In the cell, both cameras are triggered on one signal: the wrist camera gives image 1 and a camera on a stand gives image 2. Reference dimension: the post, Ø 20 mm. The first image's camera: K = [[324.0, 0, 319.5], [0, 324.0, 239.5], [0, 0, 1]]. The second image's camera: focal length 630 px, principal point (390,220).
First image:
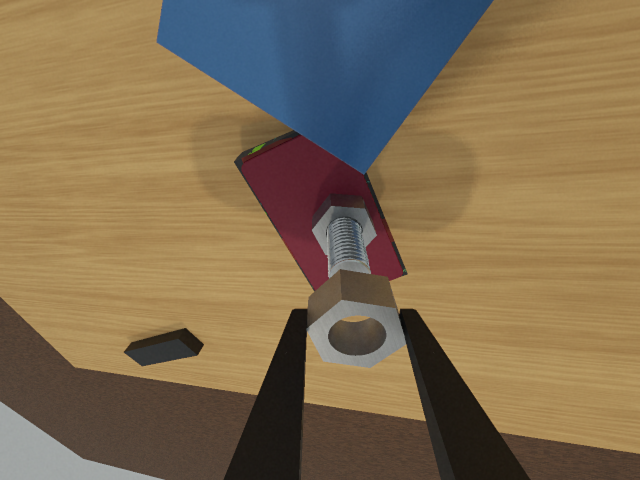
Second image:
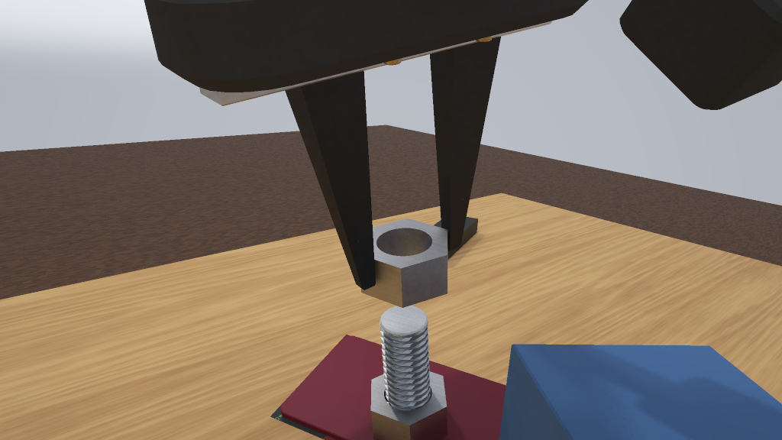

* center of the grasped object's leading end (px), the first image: (353,303)
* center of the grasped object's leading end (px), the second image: (405,279)
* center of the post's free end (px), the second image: (403,318)
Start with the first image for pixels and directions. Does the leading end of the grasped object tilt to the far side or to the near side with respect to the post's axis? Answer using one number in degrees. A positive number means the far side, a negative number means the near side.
0
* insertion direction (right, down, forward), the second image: [0.06, 0.87, 0.48]
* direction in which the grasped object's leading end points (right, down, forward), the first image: [0.02, -0.53, 0.85]
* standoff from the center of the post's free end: 20 mm
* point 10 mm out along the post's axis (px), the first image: (351,291)
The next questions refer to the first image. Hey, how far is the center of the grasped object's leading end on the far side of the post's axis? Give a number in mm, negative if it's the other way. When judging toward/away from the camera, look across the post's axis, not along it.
-3
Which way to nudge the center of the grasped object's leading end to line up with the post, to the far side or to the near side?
far side
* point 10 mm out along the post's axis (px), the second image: (402,298)
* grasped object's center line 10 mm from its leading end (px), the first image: (355,322)
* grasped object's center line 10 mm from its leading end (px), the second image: (404,257)
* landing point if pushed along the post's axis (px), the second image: (408,321)
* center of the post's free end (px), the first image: (349,277)
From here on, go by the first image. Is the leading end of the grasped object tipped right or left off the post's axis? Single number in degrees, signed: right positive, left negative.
1
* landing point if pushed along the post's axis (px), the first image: (349,272)
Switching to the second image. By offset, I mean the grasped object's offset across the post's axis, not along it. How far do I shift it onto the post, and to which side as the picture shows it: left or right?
2 mm to the left
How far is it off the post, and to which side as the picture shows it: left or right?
2 mm to the right
